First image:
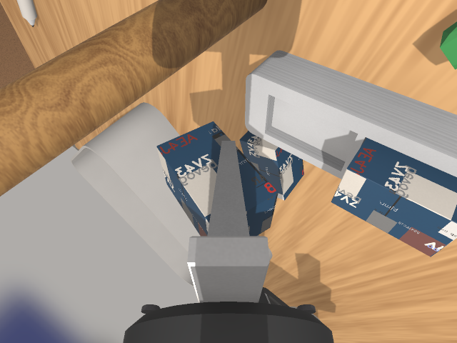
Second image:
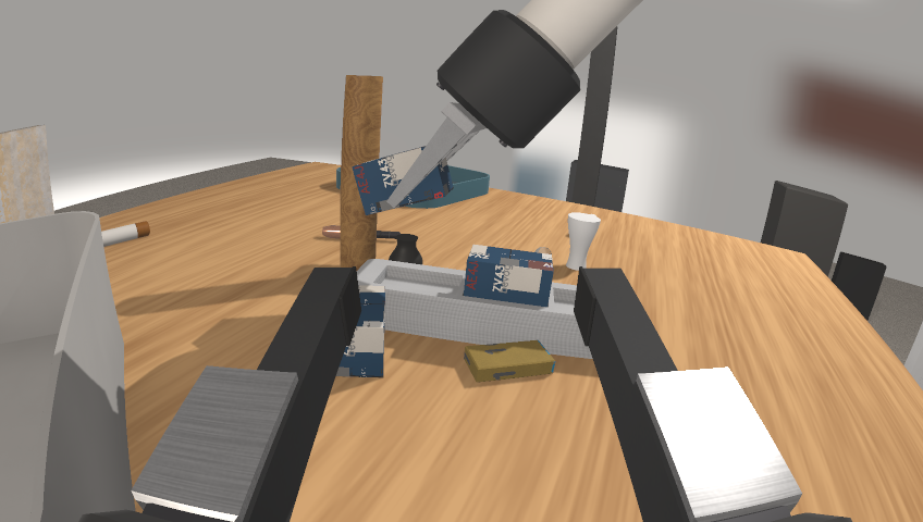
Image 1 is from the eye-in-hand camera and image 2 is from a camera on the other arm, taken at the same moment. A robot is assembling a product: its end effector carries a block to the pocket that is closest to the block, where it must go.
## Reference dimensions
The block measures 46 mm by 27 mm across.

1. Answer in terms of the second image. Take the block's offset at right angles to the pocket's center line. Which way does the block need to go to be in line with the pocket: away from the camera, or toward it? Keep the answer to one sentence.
It needs to go toward the camera.

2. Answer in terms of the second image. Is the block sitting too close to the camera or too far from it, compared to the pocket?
Too far

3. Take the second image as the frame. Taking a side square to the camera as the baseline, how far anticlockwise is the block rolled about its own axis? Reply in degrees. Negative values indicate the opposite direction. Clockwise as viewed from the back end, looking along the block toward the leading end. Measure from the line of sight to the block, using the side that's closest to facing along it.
-17

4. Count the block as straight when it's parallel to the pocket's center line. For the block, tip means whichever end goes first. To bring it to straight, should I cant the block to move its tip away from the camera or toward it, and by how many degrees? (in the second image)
Tip away from the camera, 7°

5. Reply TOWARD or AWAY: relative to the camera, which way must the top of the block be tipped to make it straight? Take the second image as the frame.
TOWARD

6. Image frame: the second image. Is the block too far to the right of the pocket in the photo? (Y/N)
N

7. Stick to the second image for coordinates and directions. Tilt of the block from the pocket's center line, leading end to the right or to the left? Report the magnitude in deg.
19° right

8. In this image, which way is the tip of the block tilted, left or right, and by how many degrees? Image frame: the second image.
Right, 19 degrees
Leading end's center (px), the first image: [241, 173]
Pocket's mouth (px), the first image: [305, 133]
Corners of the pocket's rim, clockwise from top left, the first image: [268, 94], [358, 133], [340, 171], [264, 133]
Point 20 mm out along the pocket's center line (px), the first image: [285, 158]
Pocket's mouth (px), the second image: [419, 279]
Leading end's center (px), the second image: [410, 201]
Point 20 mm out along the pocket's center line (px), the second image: [421, 246]
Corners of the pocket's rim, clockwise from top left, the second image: [387, 265], [463, 275], [456, 294], [372, 282]
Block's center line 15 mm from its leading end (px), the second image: [403, 175]
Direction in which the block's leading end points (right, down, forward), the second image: [0.24, 0.93, 0.26]
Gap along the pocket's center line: 44 mm
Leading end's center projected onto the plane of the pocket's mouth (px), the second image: [407, 273]
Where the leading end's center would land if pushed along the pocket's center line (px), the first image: [291, 117]

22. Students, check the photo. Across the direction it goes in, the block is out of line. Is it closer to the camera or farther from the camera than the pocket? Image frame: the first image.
Closer

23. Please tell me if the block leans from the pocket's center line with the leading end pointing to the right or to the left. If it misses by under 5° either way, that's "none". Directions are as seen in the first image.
Right
